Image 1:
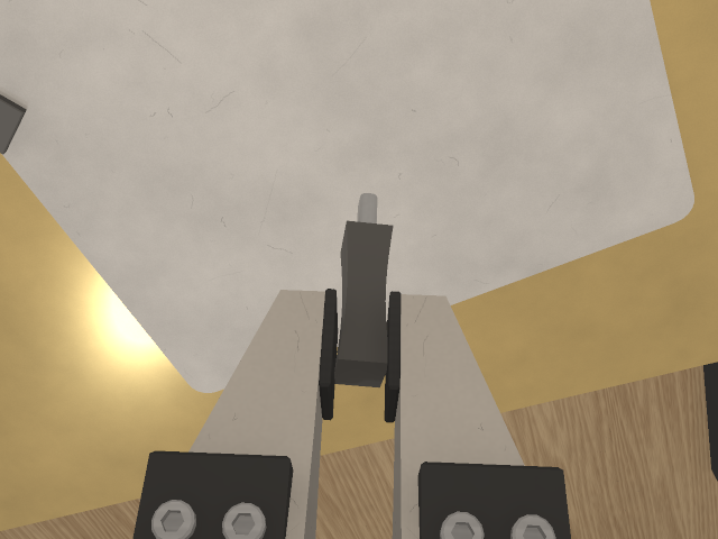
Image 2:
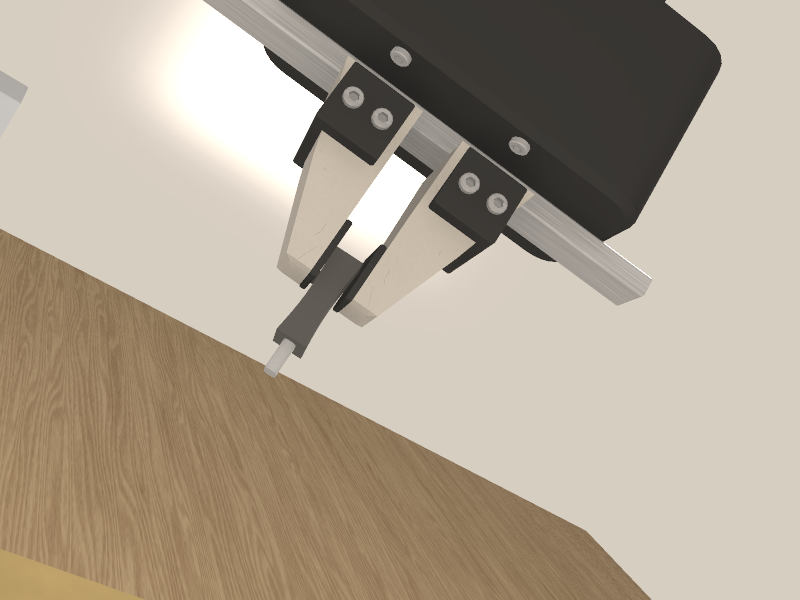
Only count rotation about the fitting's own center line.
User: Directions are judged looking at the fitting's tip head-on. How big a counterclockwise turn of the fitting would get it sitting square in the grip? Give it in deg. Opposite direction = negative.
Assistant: -6
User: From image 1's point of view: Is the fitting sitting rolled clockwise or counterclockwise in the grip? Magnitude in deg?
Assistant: clockwise, 6°
